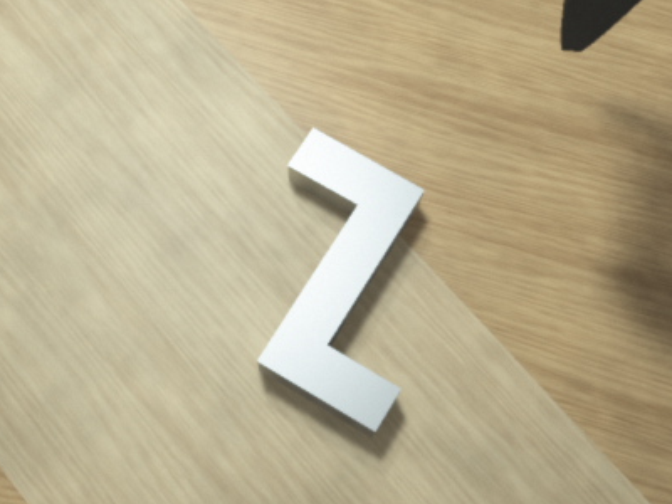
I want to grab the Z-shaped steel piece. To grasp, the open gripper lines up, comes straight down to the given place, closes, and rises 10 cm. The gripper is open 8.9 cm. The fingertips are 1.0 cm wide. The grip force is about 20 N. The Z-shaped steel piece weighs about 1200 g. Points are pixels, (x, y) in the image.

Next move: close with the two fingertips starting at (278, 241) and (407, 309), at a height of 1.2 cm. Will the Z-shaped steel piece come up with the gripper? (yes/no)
yes
